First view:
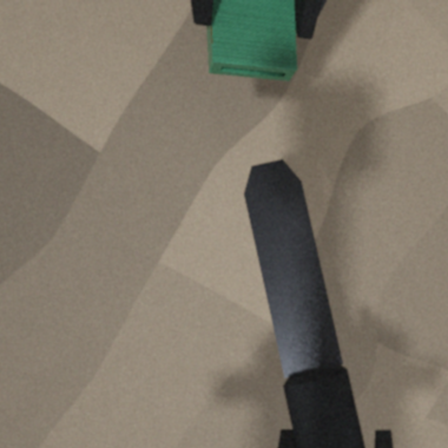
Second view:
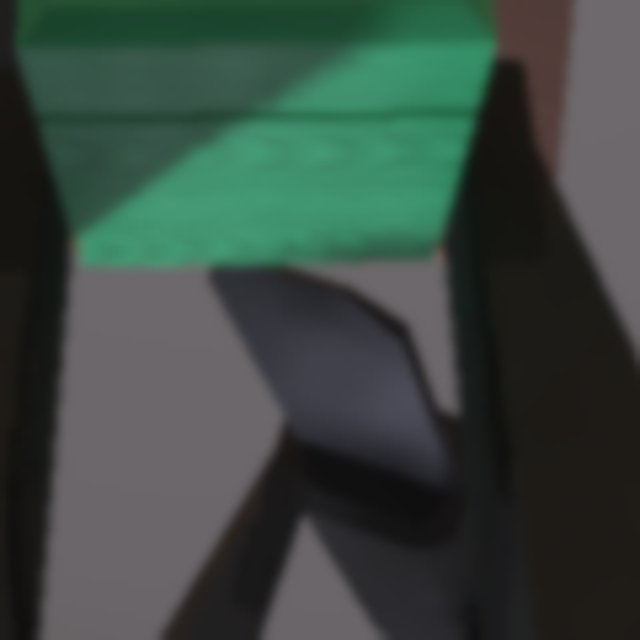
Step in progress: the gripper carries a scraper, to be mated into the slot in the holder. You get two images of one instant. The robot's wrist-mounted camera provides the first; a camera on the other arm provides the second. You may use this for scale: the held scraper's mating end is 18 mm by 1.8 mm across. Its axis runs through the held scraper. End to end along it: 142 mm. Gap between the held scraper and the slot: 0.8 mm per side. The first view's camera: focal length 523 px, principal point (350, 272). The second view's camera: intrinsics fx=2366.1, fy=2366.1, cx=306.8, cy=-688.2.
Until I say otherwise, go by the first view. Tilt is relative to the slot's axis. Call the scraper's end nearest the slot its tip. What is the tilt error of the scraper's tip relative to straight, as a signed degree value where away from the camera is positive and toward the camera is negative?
+3°

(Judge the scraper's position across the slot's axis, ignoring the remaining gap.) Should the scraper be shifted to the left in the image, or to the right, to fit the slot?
It should be shifted to the left.

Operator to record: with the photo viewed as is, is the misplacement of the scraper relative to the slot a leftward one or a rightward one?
Rightward

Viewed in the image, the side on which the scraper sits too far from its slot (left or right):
Right

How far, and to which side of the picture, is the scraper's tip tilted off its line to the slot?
9° to the left

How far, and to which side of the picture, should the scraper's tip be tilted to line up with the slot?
9° to the right

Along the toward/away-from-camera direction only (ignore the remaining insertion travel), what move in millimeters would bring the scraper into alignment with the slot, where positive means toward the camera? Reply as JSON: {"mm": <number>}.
{"mm": 1}
